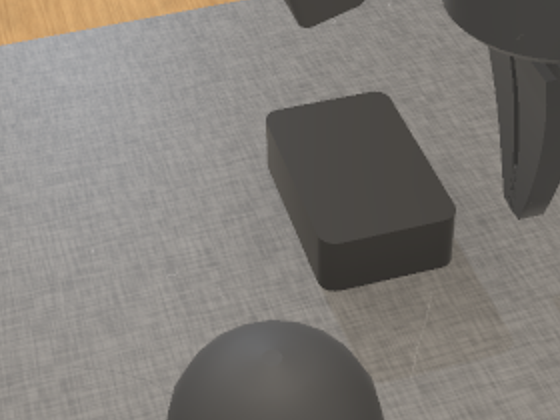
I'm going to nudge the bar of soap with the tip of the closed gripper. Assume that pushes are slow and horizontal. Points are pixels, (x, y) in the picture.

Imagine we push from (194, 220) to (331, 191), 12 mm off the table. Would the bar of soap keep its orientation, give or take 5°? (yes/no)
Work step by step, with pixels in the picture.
In the picture, it goes mostly right.
The center of mass is at (355, 185).
The push's line passes through the center of mass.
Pushing right, through the center of mass, slides it with almost no turn.
Answer: yes
